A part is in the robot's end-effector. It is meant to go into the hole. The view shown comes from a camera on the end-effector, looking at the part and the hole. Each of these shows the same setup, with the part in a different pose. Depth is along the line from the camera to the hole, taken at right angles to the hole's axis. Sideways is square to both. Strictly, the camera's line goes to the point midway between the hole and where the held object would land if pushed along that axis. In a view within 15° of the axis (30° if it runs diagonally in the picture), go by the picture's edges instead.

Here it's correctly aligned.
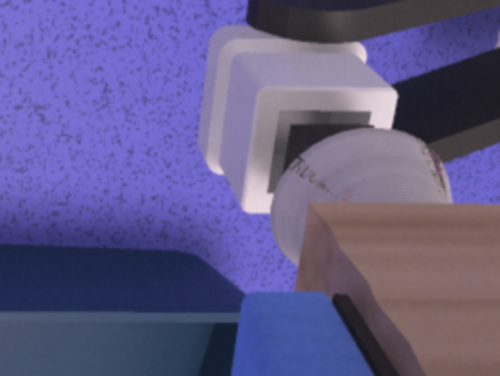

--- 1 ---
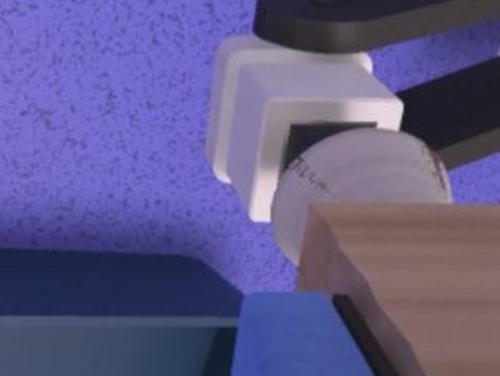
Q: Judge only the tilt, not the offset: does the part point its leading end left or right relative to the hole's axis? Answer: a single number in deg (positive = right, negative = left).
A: 0
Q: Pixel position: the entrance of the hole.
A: (325, 163)
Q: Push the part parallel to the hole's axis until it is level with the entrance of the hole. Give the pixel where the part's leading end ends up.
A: (315, 150)
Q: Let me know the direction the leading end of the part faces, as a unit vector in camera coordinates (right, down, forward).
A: [-0.01, -0.42, 0.91]

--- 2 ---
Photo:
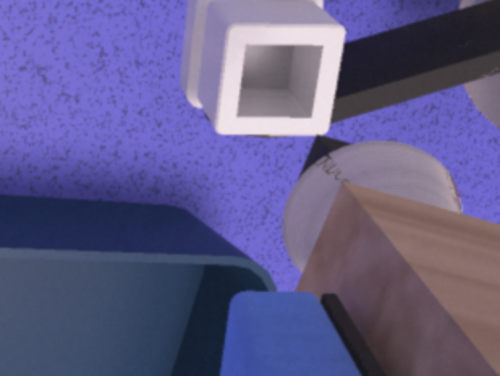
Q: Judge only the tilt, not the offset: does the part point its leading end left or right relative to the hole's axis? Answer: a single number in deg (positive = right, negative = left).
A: 3
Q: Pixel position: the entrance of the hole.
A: (279, 81)
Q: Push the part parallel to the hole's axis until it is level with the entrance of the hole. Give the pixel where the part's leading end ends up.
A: (278, 101)
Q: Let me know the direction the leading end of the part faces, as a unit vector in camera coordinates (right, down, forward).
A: [0.03, -0.36, 0.93]

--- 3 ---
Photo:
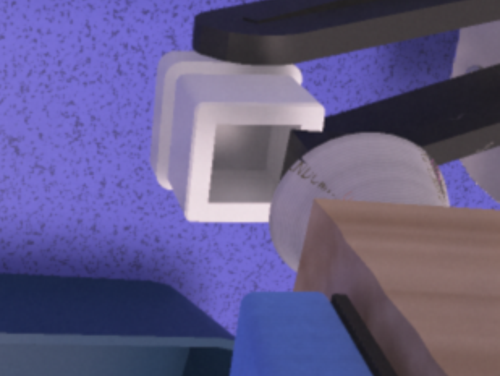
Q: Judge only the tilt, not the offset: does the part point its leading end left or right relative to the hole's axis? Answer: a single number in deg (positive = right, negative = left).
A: 0
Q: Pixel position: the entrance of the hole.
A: (253, 164)
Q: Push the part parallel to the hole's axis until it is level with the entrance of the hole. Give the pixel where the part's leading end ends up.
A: (295, 138)
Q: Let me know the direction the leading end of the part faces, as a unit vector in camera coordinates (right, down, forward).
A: [-0.02, -0.40, 0.92]

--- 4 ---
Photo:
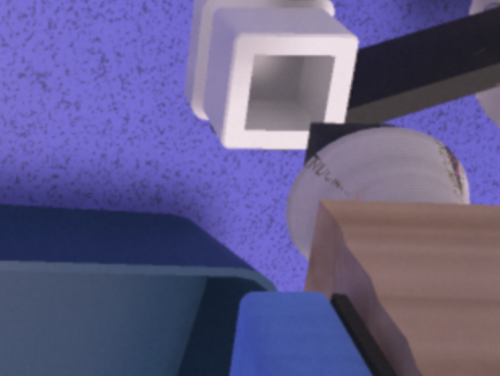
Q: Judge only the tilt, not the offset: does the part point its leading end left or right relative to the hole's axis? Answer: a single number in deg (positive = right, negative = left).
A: 3
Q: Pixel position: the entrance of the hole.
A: (289, 93)
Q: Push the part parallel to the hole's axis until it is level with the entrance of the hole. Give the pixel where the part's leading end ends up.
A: (295, 100)
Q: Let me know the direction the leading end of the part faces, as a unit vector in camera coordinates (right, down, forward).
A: [0.04, -0.43, 0.90]

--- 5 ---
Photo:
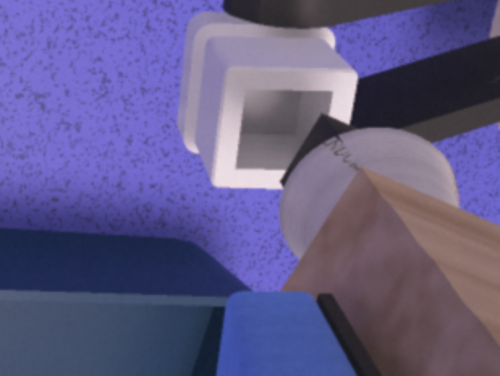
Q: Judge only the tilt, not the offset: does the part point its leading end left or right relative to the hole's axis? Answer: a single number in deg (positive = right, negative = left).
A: 0
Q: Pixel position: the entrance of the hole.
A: (283, 130)
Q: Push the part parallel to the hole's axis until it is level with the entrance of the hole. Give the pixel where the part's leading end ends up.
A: (311, 129)
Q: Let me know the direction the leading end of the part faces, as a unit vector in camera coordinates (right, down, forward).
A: [0.02, -0.42, 0.91]
